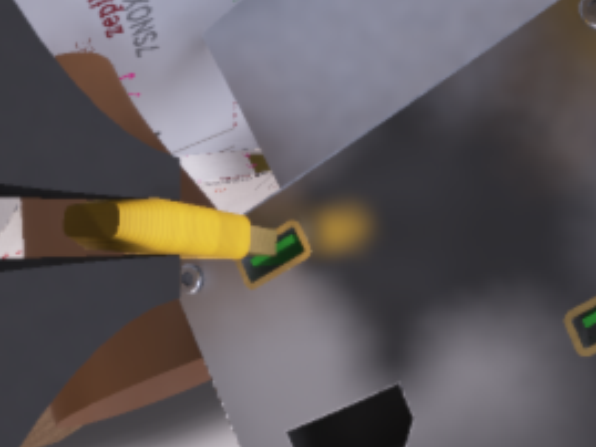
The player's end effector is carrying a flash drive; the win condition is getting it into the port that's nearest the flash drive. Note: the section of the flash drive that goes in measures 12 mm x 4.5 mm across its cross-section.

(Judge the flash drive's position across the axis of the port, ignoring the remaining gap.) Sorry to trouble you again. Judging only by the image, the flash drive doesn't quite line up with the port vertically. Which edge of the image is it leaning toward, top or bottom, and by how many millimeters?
Top, 2.5 mm
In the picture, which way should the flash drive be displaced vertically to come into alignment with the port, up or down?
Down
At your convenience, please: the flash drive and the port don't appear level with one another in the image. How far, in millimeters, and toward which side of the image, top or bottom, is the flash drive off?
Toward the top, 2.5 mm
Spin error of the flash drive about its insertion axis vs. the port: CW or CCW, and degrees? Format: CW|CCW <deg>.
CW 29
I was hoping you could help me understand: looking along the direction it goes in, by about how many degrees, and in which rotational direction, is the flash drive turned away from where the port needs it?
29° clockwise
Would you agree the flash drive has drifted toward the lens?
No
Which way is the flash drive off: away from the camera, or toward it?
away
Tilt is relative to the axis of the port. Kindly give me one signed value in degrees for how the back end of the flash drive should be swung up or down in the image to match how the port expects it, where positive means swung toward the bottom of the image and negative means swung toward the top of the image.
+5°
